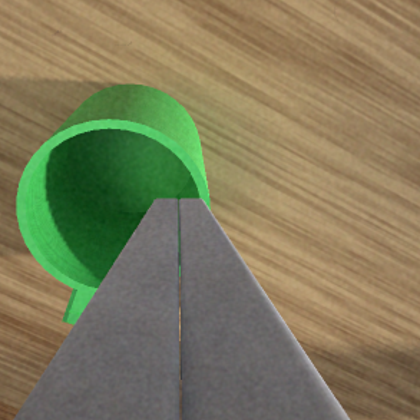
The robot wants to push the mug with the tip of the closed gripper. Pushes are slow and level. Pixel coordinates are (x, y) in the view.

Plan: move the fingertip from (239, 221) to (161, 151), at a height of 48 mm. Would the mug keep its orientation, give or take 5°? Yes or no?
No
